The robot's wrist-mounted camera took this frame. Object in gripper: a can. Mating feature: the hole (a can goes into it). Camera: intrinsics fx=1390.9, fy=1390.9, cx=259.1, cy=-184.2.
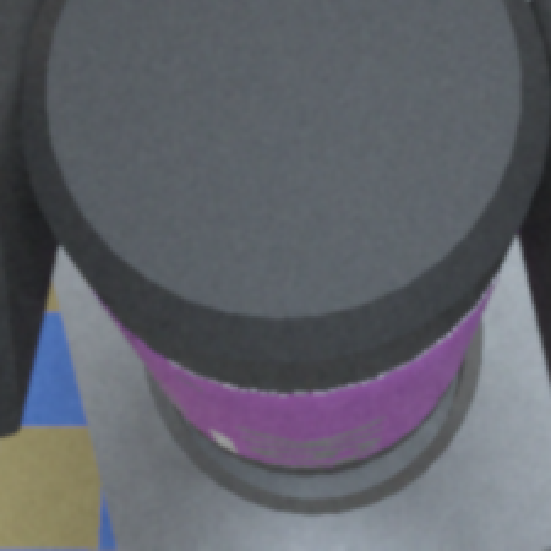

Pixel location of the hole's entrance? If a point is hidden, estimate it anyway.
(311, 324)

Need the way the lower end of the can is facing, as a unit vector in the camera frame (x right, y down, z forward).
[0.05, 0.51, 0.86]

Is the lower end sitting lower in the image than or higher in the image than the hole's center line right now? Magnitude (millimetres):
Lower, 1 mm

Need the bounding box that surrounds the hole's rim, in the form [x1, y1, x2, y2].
[157, 171, 467, 496]

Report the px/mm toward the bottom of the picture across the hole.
9.5

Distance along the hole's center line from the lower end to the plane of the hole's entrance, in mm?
Hard to tell when looking along the axis: probably 8 to 25 mm. A look from the side would settle it.

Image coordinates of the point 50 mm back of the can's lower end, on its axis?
(290, 154)

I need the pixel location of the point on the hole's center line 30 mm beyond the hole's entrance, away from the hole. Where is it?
(305, 261)

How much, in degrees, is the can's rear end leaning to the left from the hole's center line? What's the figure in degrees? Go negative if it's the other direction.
0.0

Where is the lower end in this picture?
(305, 301)

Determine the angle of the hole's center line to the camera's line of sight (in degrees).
10.5°

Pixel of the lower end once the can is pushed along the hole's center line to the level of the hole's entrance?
(308, 329)

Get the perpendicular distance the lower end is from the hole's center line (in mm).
1 mm
